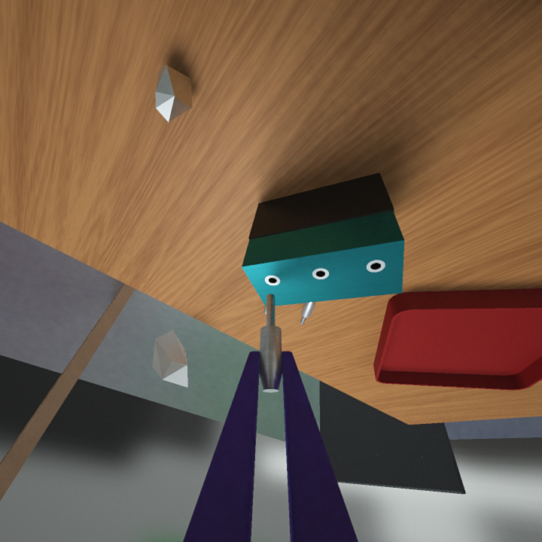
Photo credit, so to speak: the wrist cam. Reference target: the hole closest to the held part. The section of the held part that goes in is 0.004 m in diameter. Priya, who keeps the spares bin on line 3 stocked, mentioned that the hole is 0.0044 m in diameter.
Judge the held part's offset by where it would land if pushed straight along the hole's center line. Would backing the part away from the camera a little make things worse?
Yes

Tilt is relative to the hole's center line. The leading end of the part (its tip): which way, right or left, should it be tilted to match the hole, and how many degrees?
Right, 7.4°

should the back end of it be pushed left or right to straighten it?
left

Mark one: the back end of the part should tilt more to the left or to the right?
left

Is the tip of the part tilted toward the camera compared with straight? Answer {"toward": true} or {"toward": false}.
{"toward": true}

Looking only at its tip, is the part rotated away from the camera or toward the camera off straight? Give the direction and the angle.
Toward the camera, 4.8°
